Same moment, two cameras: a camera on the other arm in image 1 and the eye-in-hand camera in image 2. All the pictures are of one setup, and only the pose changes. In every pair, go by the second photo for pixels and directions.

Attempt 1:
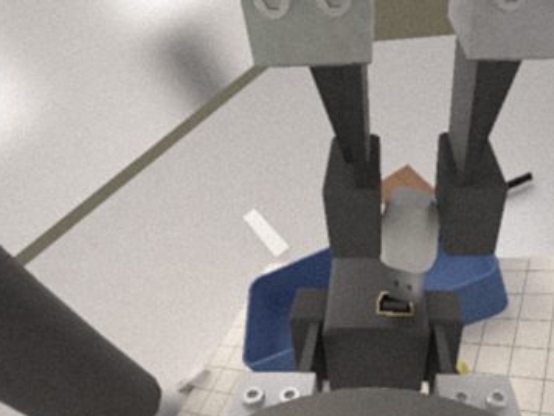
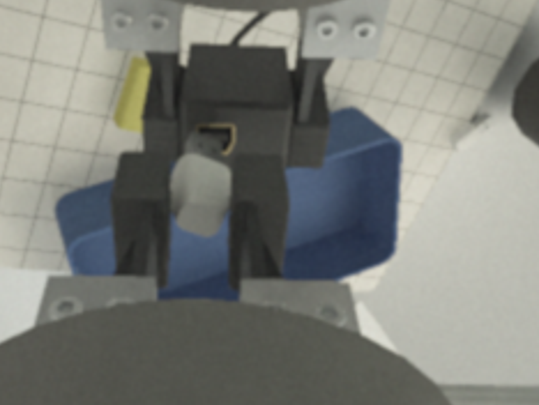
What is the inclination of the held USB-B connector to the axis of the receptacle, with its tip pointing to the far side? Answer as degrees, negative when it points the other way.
3.0

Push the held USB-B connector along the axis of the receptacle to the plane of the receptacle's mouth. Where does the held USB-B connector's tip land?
[202, 138]

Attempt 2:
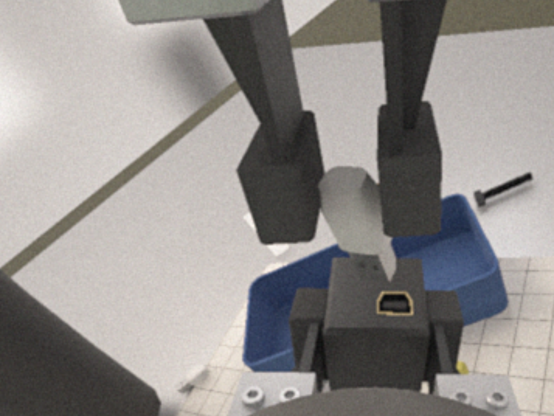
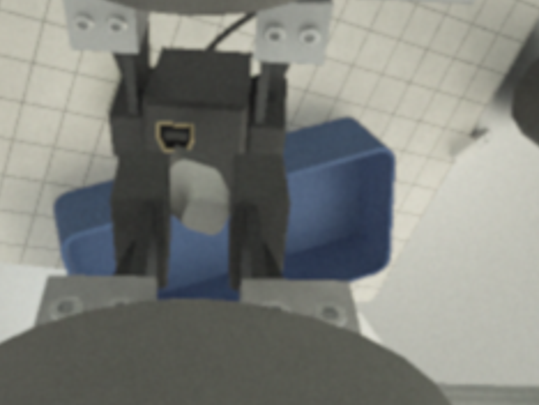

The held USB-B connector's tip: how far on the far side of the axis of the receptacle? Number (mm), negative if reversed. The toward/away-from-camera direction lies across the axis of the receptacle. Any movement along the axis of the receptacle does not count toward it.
-2

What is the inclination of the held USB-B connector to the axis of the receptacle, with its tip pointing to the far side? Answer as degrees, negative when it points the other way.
14.8

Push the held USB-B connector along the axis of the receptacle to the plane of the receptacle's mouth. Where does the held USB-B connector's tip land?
[190, 135]

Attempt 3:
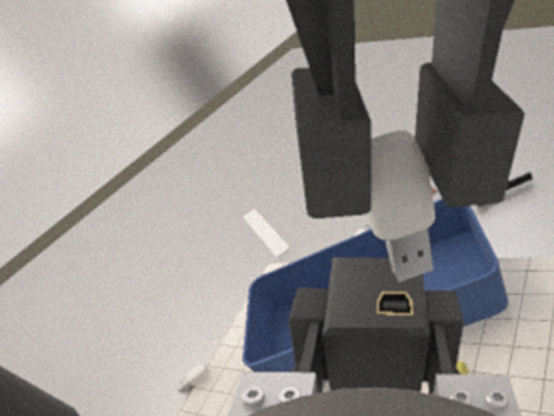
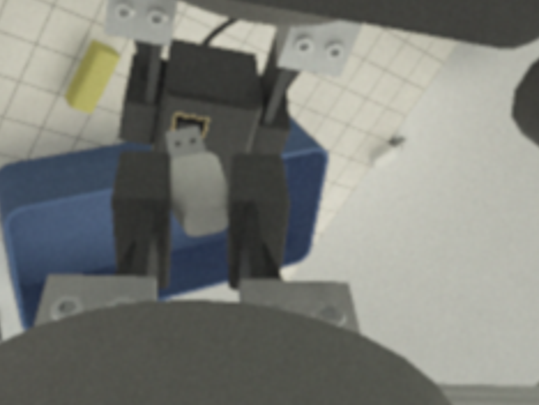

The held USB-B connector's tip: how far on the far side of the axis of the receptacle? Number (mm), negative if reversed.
-9

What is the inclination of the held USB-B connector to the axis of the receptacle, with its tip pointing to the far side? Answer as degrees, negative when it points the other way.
-2.4

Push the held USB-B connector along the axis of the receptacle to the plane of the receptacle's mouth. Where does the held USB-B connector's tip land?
[185, 99]

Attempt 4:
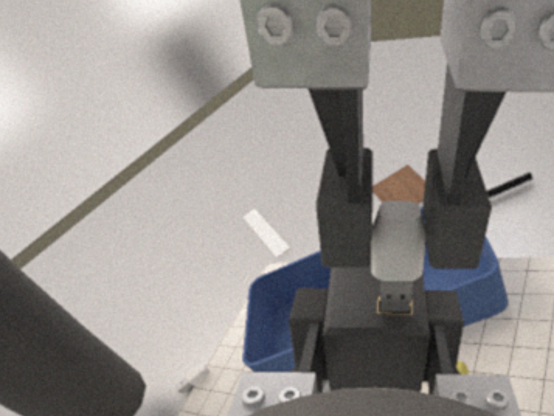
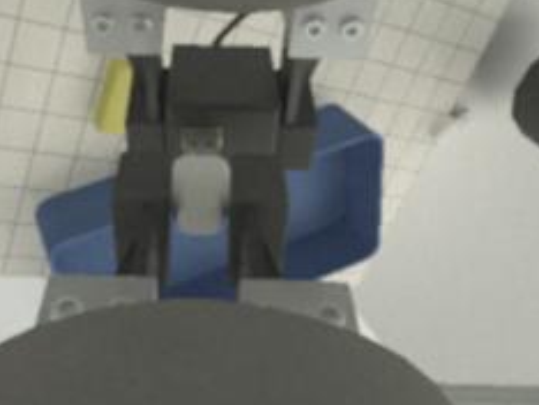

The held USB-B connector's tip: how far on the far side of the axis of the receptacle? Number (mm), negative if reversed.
0

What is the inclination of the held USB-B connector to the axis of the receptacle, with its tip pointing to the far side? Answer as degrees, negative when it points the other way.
0.0

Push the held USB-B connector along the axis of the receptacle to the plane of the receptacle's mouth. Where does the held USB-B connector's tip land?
[201, 143]

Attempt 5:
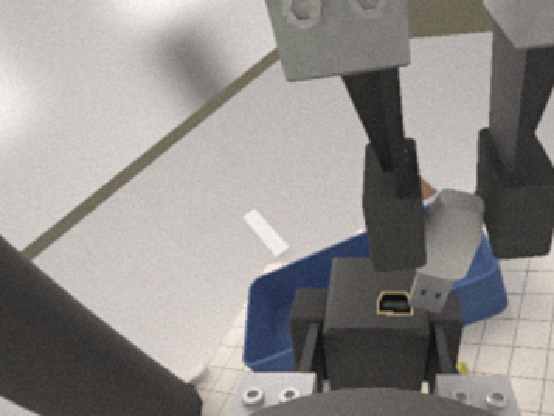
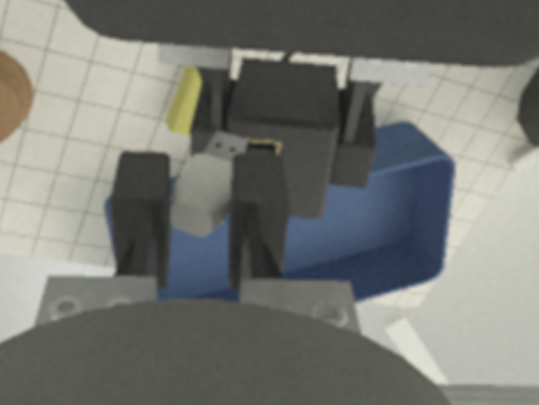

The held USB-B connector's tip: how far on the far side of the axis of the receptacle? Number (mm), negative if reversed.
-6

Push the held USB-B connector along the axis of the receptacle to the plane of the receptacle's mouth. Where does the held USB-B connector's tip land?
[233, 131]
